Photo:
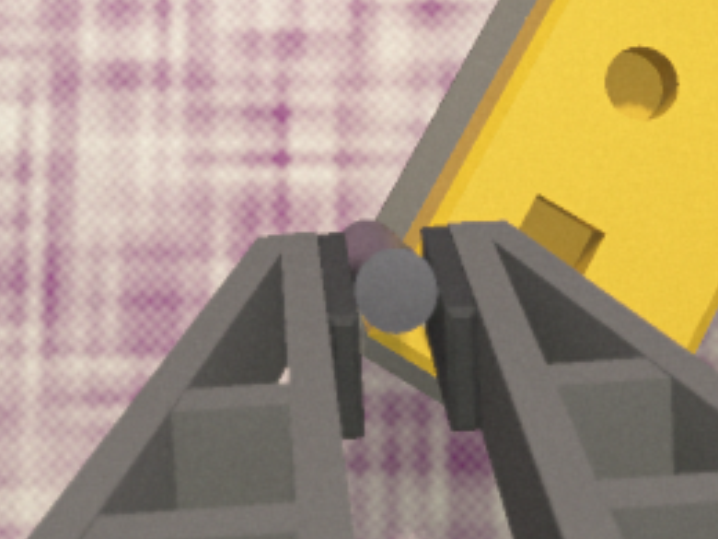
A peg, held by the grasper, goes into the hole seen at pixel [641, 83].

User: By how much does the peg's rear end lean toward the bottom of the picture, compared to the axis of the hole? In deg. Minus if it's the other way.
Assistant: 2
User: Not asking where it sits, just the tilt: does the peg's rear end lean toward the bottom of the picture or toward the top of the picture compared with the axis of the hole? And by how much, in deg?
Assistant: Down, 2°
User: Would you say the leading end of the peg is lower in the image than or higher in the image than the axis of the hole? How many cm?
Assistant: Lower, 1.40 cm
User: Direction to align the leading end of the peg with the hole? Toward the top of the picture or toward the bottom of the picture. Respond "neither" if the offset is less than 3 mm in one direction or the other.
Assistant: Up
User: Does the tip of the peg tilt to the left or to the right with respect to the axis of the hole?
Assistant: Left
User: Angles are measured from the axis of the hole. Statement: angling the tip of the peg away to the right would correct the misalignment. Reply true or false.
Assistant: true
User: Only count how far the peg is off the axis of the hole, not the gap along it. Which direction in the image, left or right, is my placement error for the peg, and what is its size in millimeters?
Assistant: Left, 23.7 mm
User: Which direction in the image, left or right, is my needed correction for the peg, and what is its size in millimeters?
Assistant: Right, 23.7 mm
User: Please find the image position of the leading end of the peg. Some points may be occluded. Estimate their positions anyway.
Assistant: (367, 251)
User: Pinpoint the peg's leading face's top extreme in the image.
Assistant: (367, 219)
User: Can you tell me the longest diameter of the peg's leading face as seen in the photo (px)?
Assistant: 65 px
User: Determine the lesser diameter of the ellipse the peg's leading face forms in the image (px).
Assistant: 63 px
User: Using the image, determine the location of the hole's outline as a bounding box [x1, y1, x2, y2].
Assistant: [605, 46, 678, 120]
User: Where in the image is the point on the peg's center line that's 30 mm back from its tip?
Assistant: (393, 288)
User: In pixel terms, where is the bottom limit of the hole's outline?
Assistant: (643, 120)
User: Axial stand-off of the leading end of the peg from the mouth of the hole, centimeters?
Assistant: Can't tell exactly from nearly end-on: roughly 0.00 to 0.70 cm. A side view would help.
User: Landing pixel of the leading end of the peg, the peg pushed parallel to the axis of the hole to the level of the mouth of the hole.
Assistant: (367, 251)
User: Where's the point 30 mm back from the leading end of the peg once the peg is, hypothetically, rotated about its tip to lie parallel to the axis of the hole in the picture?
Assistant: (380, 271)
